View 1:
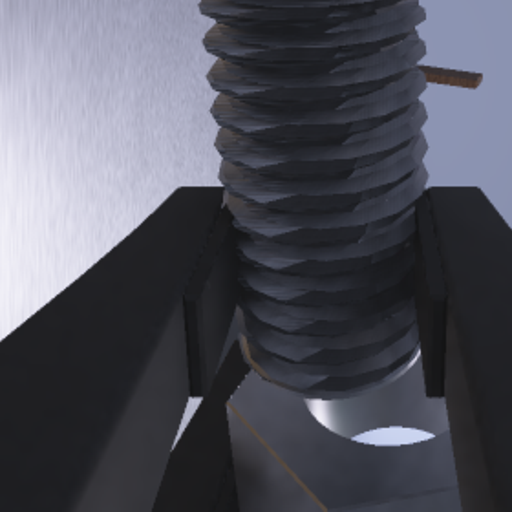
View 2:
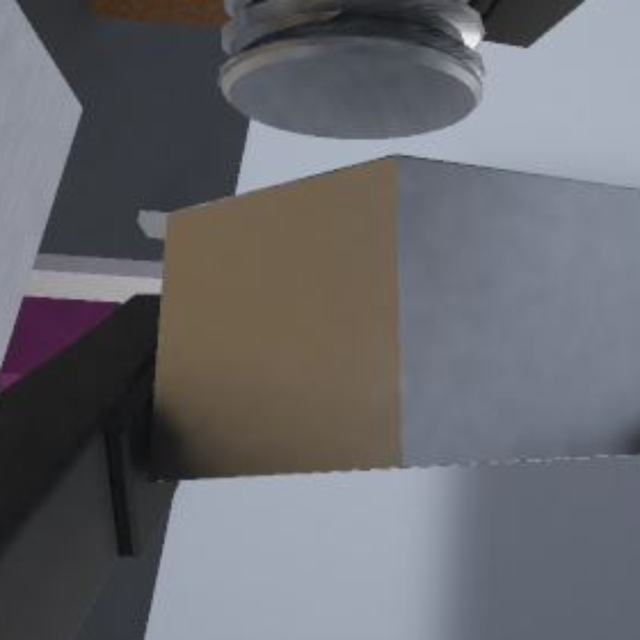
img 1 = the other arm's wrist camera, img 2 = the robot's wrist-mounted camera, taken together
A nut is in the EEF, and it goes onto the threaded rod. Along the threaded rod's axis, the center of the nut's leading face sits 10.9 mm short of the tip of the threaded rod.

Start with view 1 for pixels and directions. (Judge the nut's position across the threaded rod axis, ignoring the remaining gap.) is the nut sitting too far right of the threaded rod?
yes
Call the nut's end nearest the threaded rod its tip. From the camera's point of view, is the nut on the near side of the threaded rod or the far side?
The far side.
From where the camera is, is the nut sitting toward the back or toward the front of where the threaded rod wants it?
back
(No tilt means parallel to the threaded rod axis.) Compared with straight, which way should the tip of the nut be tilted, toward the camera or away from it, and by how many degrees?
Toward the camera, 4°
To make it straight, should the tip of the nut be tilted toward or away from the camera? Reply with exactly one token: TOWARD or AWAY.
TOWARD
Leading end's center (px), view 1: (390, 374)
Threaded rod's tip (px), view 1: (335, 332)
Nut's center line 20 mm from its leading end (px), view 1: (395, 489)
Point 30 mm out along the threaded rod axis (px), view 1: (346, 504)
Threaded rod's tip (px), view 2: (354, 103)
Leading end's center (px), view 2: (415, 234)
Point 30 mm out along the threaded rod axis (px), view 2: (347, 456)
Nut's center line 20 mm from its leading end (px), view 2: (422, 462)
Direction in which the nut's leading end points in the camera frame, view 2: [-0.05, -0.94, 0.34]
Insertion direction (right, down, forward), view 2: [-0.02, -0.96, 0.28]
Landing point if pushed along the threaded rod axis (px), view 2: (415, 123)
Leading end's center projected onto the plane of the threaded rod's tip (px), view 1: (387, 309)
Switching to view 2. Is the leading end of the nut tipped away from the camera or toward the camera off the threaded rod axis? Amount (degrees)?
Away, 4°
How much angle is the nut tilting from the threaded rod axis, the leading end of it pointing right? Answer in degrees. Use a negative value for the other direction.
-1
